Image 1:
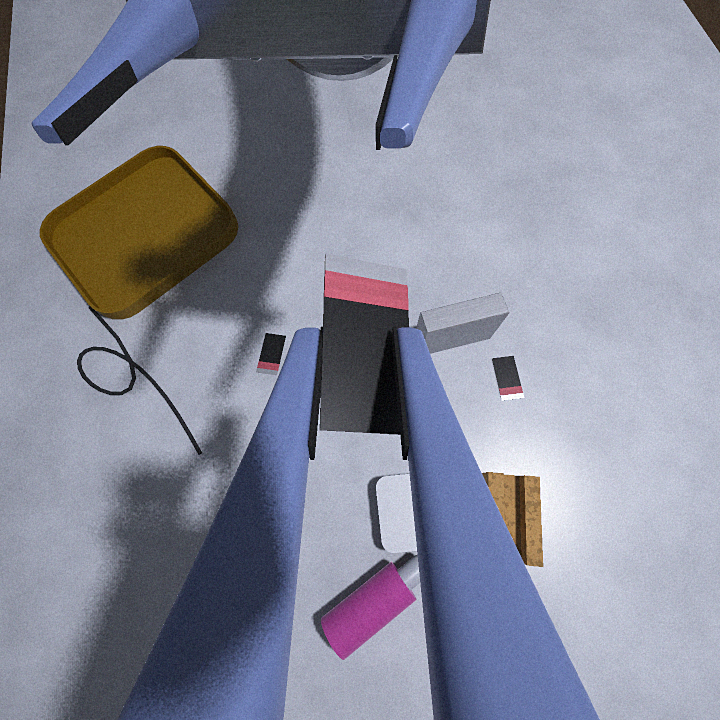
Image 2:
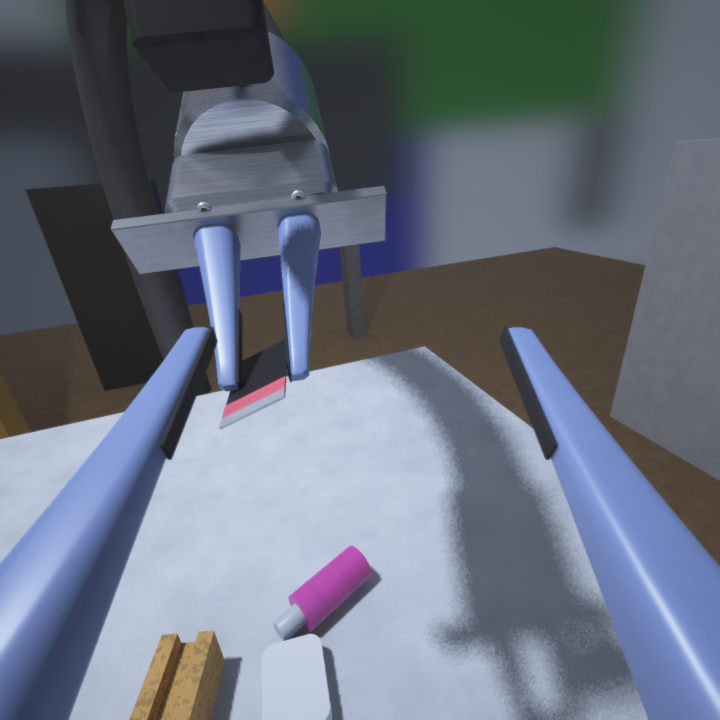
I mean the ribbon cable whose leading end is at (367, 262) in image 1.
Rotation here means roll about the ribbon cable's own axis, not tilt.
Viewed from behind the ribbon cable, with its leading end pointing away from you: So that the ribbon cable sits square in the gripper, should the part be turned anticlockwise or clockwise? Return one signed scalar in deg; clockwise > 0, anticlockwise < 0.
-19
